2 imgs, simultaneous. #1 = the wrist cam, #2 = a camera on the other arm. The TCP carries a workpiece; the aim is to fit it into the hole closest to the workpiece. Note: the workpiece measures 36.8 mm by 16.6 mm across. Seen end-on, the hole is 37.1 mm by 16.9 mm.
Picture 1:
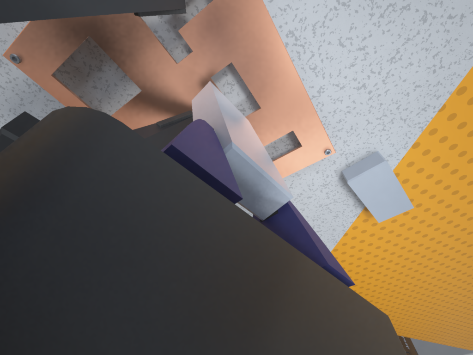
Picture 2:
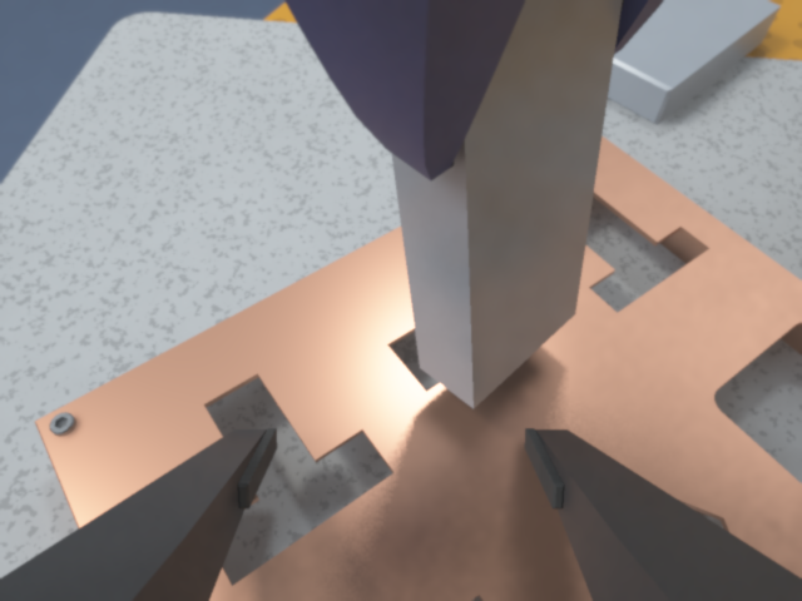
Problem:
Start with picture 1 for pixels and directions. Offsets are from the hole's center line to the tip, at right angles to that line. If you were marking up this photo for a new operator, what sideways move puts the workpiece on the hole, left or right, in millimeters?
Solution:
Right, 10.7 mm
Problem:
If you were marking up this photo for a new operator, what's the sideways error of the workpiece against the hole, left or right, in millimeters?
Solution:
Left, 10.7 mm
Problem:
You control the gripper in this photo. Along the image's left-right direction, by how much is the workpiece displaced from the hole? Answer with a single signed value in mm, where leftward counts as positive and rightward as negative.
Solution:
+10.7 mm
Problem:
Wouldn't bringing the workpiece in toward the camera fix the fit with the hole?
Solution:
Yes
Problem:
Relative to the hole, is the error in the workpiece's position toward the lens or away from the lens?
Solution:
Away from the lens
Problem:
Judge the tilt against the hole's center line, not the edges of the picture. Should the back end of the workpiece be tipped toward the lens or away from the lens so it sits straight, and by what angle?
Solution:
Away from the lens, 6.0°
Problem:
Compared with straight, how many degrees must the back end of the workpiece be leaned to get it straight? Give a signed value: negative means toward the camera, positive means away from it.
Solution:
+6.0°
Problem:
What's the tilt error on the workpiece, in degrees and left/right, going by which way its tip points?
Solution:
8.4° left
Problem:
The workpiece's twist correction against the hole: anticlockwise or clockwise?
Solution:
The twist correction is clockwise.
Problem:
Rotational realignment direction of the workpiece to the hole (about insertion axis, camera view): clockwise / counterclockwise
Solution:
clockwise
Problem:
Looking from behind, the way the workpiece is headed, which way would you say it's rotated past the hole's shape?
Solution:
Counterclockwise.
